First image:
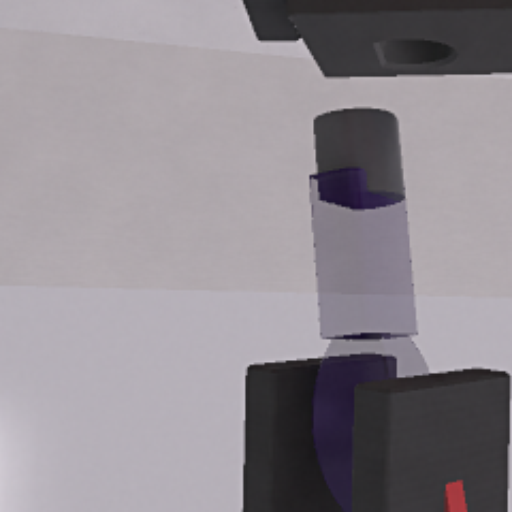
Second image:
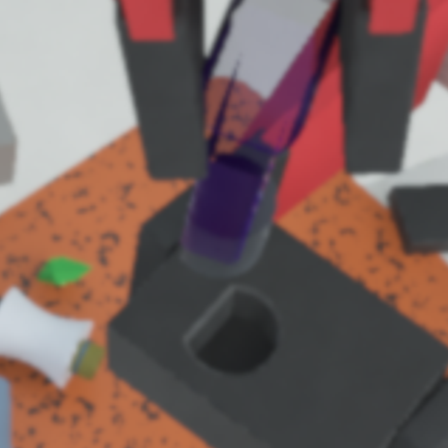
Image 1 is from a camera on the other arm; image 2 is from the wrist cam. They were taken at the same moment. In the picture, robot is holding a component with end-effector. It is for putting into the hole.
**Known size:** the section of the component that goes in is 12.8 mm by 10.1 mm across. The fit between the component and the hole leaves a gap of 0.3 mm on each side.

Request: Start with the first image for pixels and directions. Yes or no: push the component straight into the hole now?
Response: No. Tilt the component's rear end 4.7° to the left and 2.2° further from the camera, pivoting on its tip. Twist it 20.5° clockwise, as seen from its rear end. Move the component 8.0 mm to the right and 4.0 mm further from the camera. Then guide it straight in.
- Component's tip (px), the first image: (353, 120)
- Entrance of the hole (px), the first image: (408, 55)
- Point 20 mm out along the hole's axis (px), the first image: (409, 186)
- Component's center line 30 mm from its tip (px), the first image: (370, 329)
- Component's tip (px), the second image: (217, 238)
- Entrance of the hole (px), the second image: (232, 329)
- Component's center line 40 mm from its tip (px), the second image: (267, 66)
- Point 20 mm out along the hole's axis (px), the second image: (242, 261)
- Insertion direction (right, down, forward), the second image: [-0.08, 0.39, 0.92]
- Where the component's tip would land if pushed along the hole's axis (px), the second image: (213, 276)
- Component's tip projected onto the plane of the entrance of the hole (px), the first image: (354, 45)
